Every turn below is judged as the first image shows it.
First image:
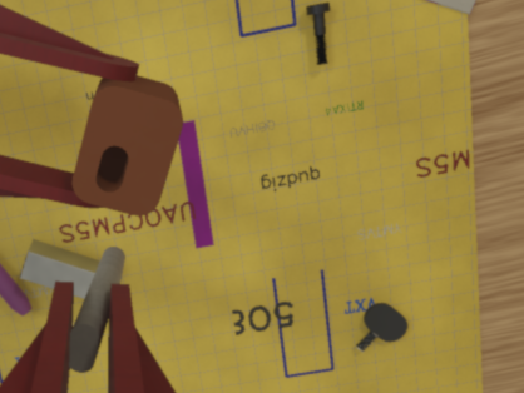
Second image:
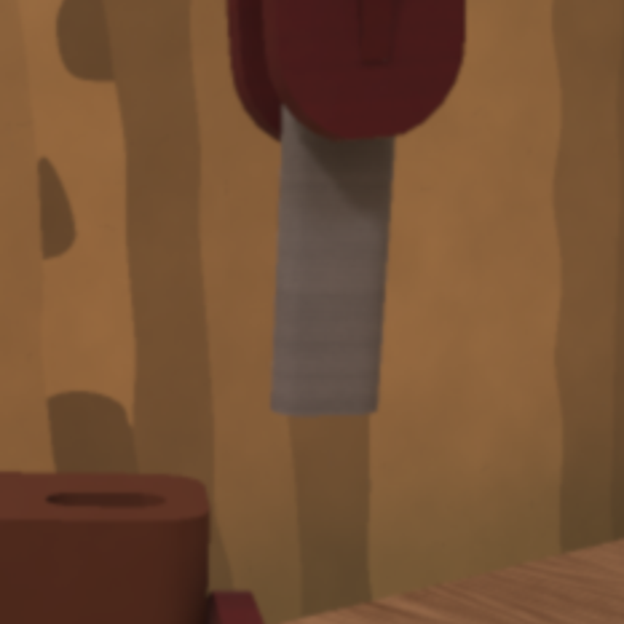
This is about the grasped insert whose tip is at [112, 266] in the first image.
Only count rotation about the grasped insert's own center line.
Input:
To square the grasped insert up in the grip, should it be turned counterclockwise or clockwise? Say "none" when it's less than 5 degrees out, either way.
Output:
Counterclockwise
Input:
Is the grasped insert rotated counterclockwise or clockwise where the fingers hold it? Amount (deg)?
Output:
Clockwise, 6 degrees
